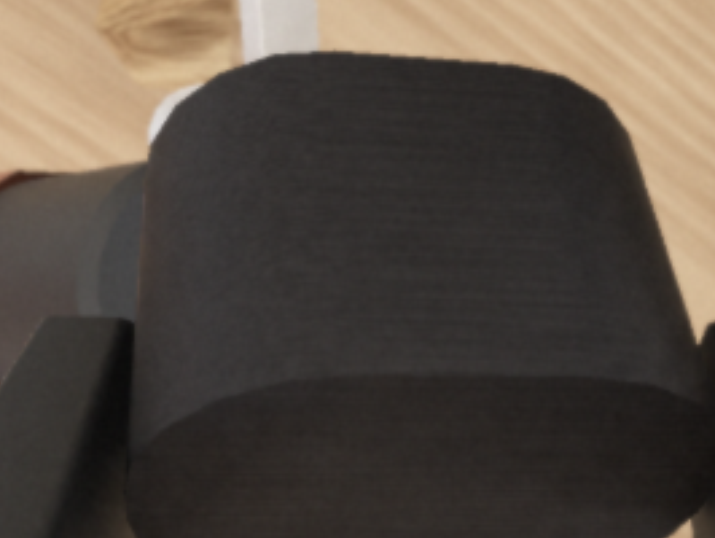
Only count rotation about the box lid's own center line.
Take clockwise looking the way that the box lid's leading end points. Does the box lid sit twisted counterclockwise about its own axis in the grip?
no
